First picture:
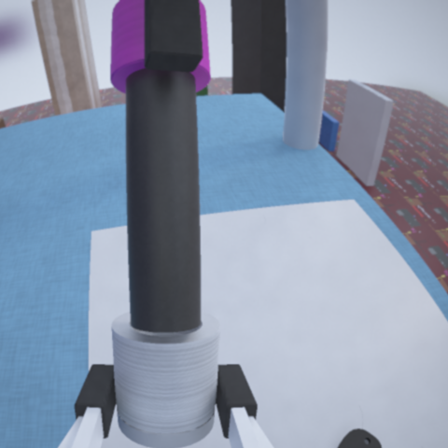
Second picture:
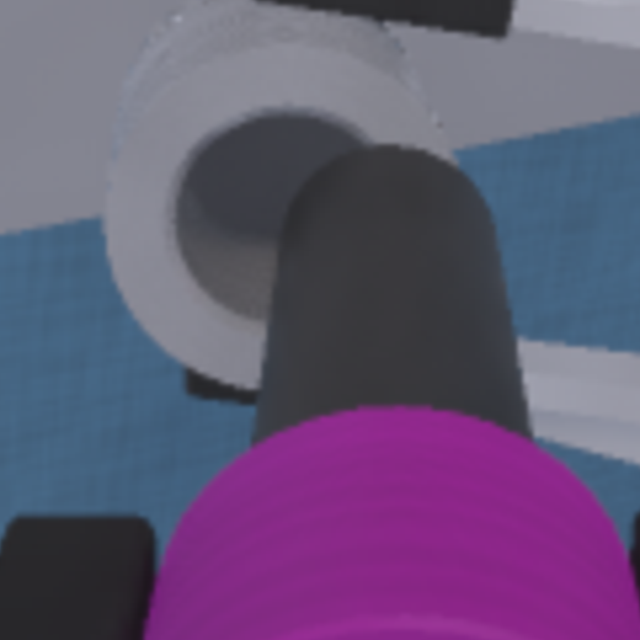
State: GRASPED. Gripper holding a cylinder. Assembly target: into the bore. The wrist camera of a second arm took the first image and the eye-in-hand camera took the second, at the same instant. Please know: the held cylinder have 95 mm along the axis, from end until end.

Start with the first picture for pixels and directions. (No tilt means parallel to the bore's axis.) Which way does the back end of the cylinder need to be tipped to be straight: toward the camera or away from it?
The back end needs to be tipped toward the camera.

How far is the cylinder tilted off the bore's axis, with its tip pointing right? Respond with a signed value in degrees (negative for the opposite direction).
1

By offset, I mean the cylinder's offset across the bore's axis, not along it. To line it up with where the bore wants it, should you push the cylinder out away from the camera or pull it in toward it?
Push out

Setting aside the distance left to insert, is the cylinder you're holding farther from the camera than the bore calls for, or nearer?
Nearer

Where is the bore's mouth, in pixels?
[165, 322]

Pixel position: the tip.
[165, 323]

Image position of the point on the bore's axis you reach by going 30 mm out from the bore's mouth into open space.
[165, 226]

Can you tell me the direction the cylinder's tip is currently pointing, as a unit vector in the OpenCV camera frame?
[0.02, 0.99, 0.14]

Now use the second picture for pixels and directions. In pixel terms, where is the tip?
[388, 249]

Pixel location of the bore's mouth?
[285, 224]

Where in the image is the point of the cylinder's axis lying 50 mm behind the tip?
[392, 481]

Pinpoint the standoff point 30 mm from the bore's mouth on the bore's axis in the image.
[304, 338]

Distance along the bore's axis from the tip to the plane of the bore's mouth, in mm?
3.3 mm

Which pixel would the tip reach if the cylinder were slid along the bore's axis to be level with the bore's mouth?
[385, 238]

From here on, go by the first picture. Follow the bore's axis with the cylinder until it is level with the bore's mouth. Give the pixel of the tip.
[165, 333]

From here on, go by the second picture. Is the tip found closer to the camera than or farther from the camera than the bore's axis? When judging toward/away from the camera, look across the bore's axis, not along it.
Farther

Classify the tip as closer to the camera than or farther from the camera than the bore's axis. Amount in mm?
Farther, 3.6 mm
